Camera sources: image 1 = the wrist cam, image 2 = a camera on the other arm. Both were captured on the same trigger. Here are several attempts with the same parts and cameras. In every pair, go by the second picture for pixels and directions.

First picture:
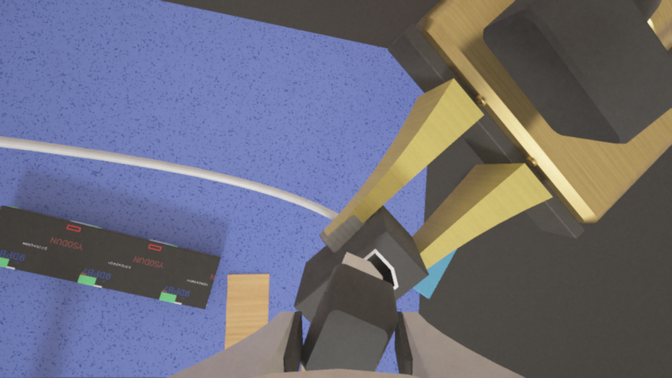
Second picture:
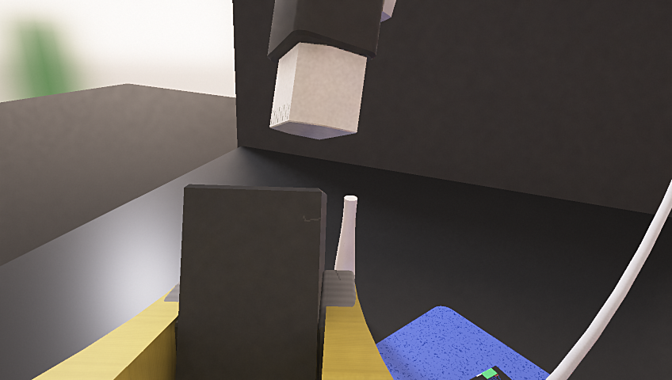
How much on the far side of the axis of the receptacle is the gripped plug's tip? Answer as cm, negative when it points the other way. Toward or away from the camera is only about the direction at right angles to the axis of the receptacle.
-0.1

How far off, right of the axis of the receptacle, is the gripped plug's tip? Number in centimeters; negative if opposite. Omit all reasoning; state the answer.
0.7

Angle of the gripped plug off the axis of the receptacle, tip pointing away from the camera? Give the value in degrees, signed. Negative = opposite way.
1
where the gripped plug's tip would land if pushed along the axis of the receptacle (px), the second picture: (306, 190)
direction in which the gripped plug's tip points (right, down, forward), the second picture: [-0.13, 0.99, -0.02]
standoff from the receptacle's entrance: 1.3 cm

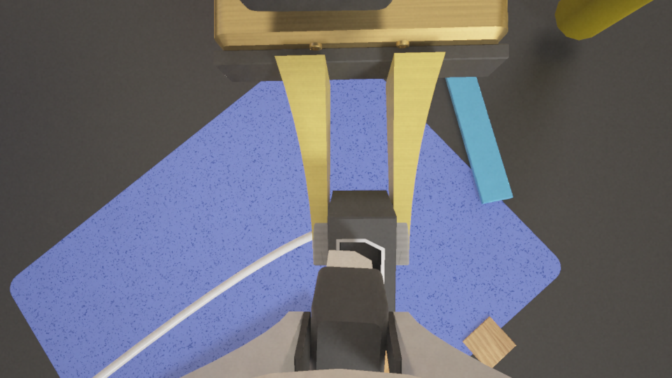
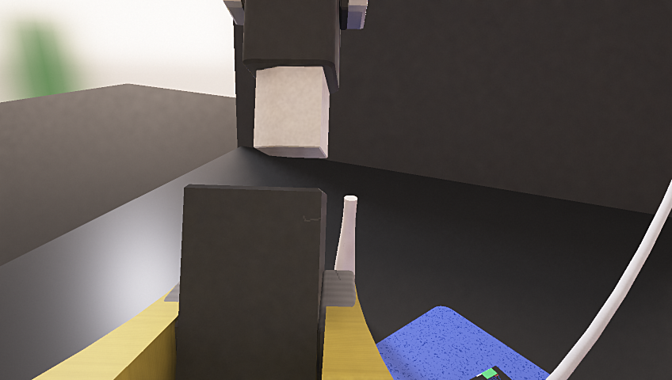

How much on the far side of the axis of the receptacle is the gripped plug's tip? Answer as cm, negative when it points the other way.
-0.1

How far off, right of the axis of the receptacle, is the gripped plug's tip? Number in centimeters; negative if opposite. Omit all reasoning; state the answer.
0.4

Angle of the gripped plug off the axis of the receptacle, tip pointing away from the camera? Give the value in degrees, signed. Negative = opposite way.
0
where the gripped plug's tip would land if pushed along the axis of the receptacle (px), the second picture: (291, 189)
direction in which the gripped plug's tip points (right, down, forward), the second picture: [-0.03, 1.00, -0.03]
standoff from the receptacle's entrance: 0.8 cm

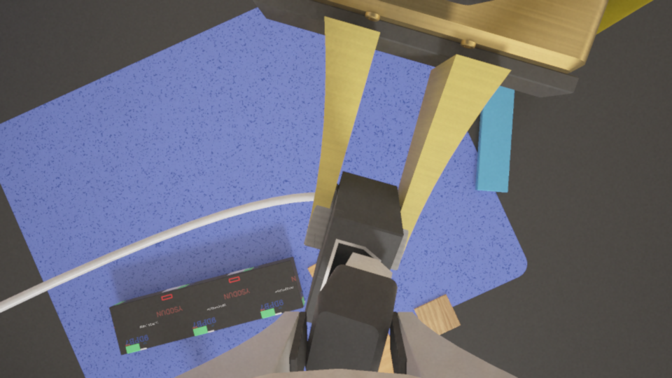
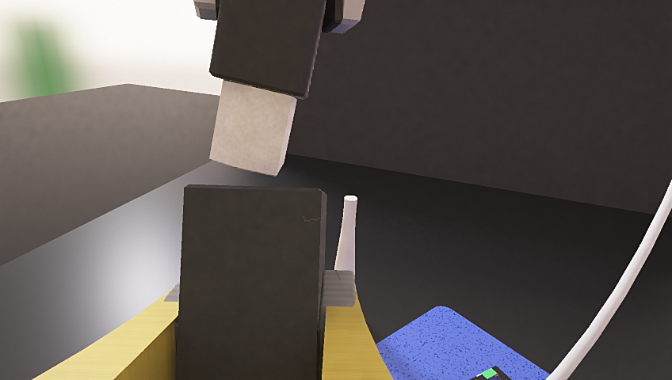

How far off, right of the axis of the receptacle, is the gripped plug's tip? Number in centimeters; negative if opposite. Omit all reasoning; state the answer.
-0.5

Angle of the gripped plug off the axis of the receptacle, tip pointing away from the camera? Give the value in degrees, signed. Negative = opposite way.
14
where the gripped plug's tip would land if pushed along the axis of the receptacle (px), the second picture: (248, 188)
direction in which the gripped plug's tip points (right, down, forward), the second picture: [-0.23, 0.96, 0.17]
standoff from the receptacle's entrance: 0.6 cm

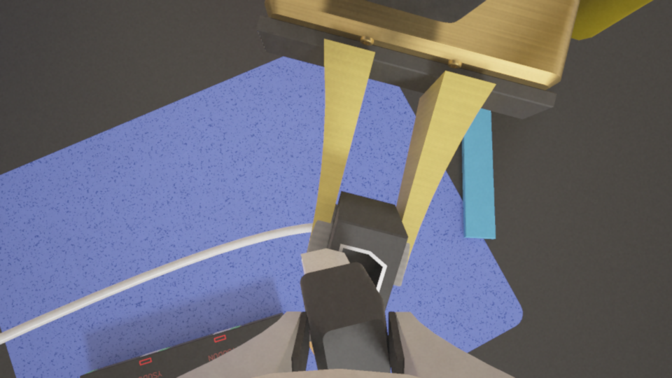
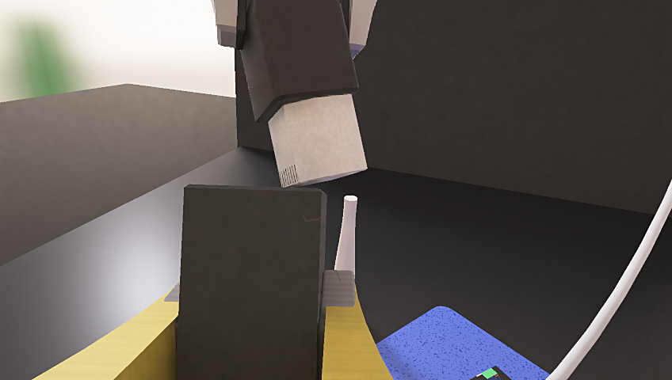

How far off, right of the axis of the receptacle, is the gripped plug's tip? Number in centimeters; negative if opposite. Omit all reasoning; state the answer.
1.0
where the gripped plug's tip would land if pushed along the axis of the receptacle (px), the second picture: (319, 190)
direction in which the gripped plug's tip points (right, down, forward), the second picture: [0.21, 0.98, -0.01]
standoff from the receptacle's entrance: 0.2 cm
